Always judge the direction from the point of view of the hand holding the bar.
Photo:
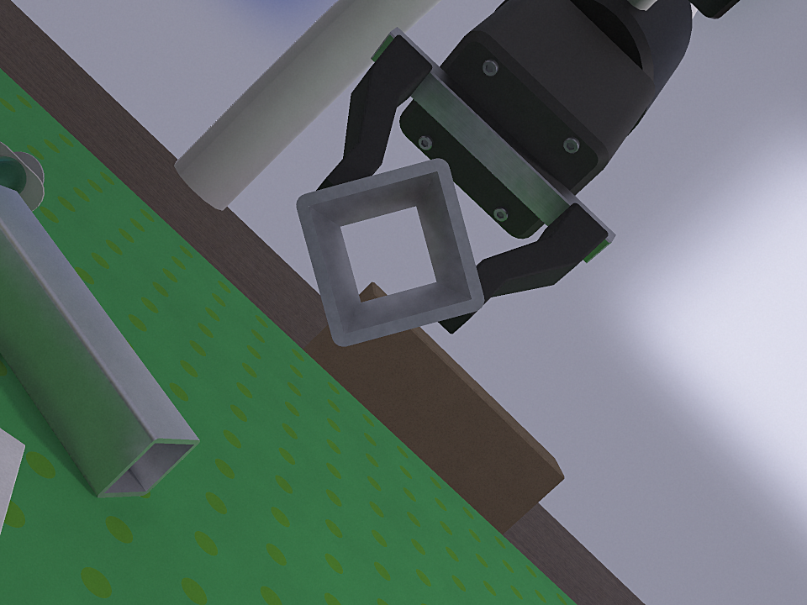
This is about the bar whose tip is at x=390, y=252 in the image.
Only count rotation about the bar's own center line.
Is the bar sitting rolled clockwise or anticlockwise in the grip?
Anticlockwise
